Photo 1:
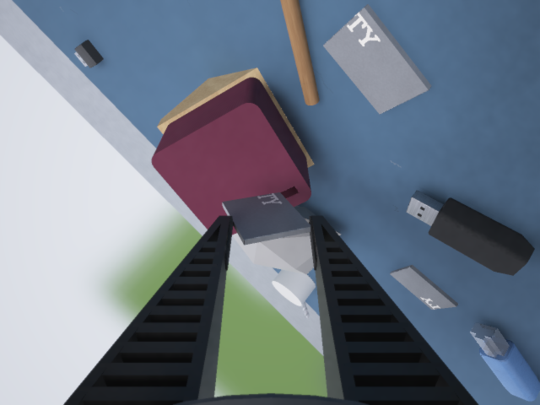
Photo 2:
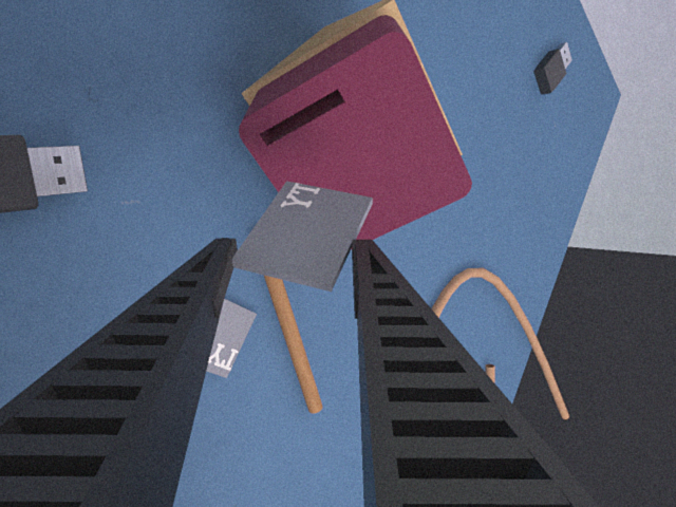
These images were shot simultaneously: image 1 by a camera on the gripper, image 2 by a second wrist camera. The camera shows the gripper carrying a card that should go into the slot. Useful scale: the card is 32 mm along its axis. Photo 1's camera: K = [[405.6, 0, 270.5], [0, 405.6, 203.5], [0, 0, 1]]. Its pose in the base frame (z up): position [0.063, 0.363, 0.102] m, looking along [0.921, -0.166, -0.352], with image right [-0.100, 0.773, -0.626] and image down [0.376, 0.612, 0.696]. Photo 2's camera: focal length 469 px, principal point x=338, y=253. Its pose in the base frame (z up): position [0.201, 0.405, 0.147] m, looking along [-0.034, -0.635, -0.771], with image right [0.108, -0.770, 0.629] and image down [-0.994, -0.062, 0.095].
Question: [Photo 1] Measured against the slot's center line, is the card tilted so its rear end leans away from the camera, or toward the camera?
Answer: toward
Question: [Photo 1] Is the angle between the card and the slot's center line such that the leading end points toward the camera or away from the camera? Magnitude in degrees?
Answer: away, 12°
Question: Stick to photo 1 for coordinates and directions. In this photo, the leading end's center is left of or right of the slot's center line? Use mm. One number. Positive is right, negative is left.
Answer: -8.6
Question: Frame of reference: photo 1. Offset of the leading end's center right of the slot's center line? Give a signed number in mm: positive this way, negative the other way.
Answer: -8.6
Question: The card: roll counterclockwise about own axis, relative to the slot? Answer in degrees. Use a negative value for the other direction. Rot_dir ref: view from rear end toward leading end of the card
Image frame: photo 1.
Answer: -30
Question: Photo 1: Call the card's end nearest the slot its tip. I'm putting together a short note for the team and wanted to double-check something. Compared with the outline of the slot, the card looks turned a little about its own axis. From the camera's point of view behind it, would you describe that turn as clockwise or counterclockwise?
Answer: Clockwise
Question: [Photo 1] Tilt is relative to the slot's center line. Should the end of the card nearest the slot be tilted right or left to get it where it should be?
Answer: right
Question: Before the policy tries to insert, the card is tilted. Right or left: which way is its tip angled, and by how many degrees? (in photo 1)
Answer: Left, 18 degrees
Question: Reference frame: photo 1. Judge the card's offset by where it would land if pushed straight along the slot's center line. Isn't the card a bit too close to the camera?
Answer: Yes
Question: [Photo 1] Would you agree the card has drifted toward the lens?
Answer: Yes
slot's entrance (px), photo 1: x=271, y=201
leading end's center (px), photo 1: x=251, y=199
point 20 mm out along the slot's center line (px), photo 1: x=271, y=229
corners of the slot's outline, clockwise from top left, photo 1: x=245, y=209, x=294, y=186, x=298, y=192, x=249, y=215
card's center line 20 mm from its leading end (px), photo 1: x=267, y=220
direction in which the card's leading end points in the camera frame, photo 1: [-0.32, -0.39, 0.86]
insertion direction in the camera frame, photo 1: [0.00, -0.58, 0.81]
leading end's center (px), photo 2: x=328, y=191
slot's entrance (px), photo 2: x=301, y=118
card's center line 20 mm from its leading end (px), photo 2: x=300, y=240
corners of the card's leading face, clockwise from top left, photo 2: x=287, y=180, x=372, y=197, x=372, y=203, x=287, y=186
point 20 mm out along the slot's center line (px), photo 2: x=295, y=145
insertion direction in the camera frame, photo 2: [0.00, -0.56, 0.83]
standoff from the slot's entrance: 17.8 mm
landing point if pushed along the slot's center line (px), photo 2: x=329, y=164
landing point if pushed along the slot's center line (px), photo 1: x=253, y=175
